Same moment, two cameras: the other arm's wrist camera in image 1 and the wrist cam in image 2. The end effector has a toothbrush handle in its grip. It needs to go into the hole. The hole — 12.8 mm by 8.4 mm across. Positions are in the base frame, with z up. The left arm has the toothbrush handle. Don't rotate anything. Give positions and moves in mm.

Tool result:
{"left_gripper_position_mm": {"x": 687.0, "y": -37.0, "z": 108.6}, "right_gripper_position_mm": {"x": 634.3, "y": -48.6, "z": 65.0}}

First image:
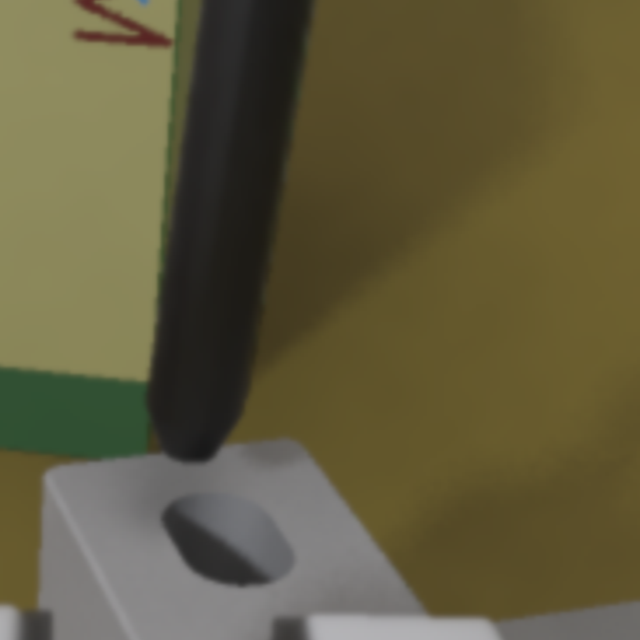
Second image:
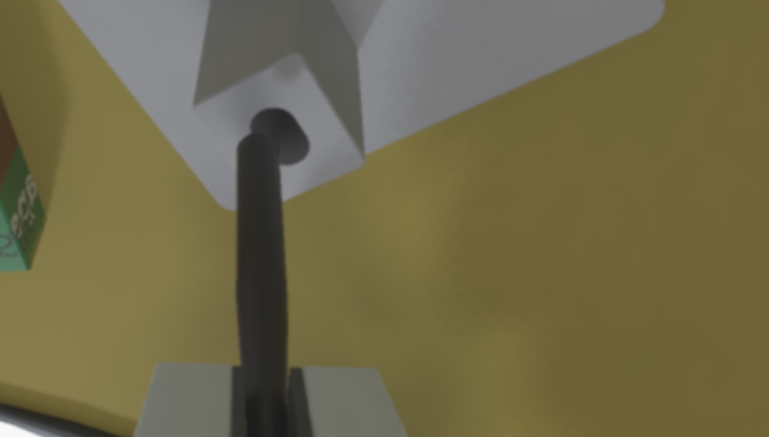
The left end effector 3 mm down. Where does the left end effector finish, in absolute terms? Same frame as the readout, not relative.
{"x": 687.0, "y": -37.0, "z": 105.6}
